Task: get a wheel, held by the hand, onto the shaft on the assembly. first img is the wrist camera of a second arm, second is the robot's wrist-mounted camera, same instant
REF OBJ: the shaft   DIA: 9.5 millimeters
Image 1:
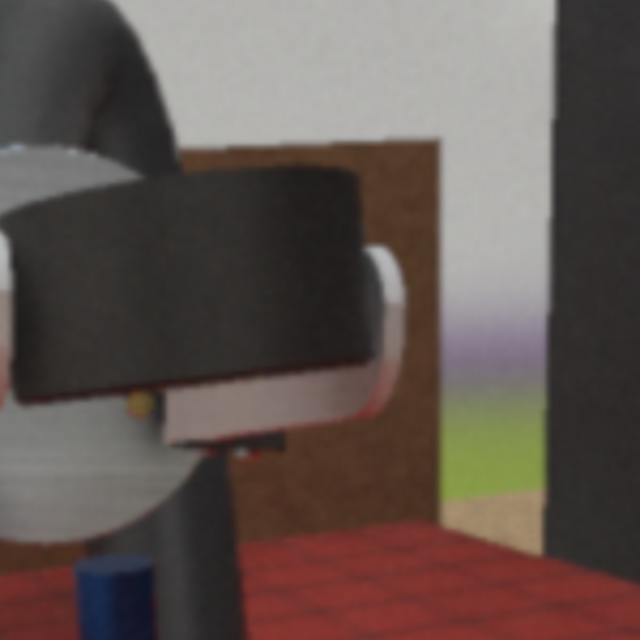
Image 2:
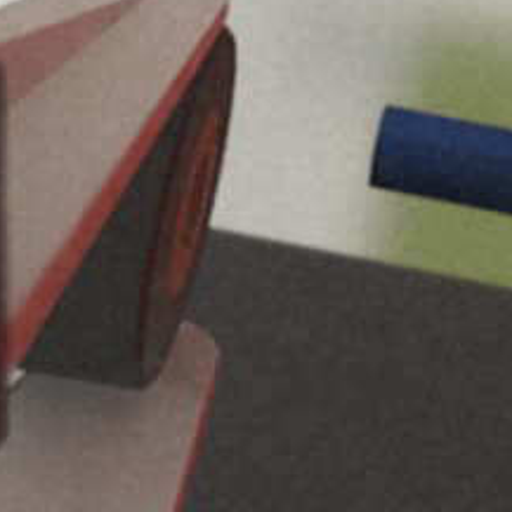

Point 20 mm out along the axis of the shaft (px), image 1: (102, 388)
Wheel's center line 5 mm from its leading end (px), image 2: (150, 194)
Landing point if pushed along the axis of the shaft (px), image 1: (201, 552)
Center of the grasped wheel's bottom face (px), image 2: (195, 202)
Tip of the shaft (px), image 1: (113, 563)
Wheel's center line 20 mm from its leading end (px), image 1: (174, 205)
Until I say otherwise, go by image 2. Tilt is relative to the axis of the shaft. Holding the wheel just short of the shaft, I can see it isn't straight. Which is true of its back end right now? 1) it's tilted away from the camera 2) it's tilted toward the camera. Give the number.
2
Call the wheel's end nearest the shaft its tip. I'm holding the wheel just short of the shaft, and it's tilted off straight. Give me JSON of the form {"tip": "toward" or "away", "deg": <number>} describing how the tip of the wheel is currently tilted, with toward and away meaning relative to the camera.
{"tip": "away", "deg": 6.8}
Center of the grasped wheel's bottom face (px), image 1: (193, 386)
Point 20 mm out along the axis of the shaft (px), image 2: (203, 110)
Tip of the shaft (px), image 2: (378, 145)
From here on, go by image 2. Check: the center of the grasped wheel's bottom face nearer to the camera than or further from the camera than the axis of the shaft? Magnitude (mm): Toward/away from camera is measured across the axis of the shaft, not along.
Further, 3.5 mm
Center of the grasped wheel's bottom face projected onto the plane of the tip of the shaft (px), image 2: (361, 236)
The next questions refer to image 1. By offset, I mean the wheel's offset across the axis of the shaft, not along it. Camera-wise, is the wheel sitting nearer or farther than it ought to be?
farther
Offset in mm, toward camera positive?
-3.3 mm
